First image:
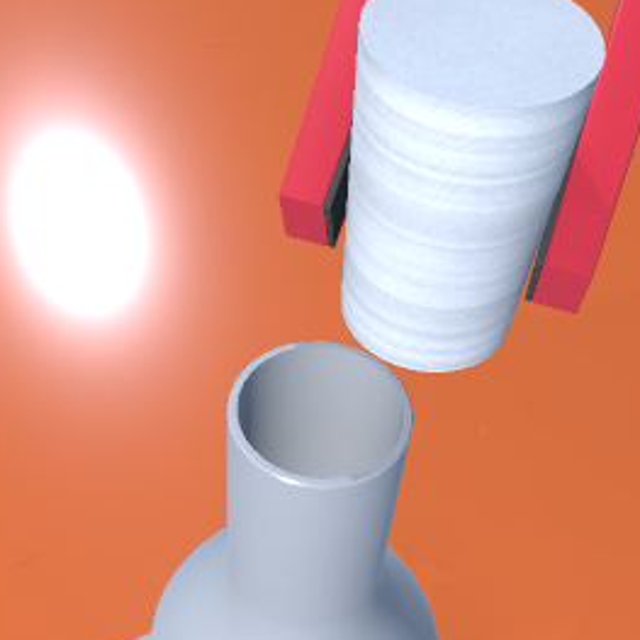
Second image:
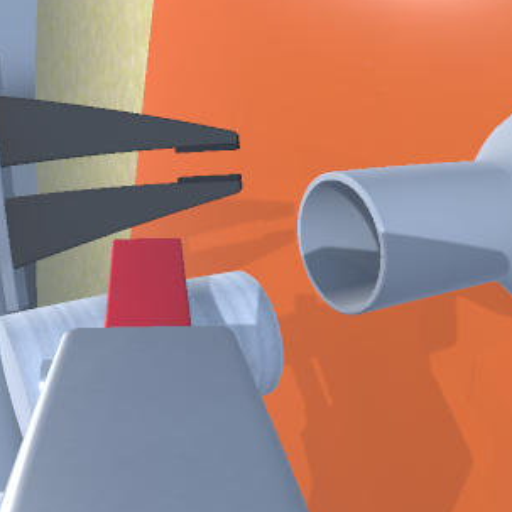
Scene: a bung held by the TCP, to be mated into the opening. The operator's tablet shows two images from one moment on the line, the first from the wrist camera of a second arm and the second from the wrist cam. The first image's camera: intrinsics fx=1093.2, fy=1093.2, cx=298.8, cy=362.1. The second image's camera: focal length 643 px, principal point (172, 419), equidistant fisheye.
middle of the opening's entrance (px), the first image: (320, 409)
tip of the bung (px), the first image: (425, 307)
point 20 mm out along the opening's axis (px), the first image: (330, 325)
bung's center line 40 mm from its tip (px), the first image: (473, 73)
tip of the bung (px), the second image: (248, 333)
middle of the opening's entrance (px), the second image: (337, 244)
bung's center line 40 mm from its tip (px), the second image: (47, 387)
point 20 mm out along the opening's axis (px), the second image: (254, 260)
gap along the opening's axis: 0.0233 m
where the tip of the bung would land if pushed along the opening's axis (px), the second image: (344, 309)
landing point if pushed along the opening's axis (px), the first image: (405, 406)
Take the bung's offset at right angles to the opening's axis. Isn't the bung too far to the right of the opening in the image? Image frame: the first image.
Yes
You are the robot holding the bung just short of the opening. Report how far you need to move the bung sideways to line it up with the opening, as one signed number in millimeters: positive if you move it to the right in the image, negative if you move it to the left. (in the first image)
-13.3 mm
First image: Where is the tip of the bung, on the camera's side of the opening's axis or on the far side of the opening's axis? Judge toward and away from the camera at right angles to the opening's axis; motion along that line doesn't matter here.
far side
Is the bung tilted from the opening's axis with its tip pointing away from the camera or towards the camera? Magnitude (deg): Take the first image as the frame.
0 deg
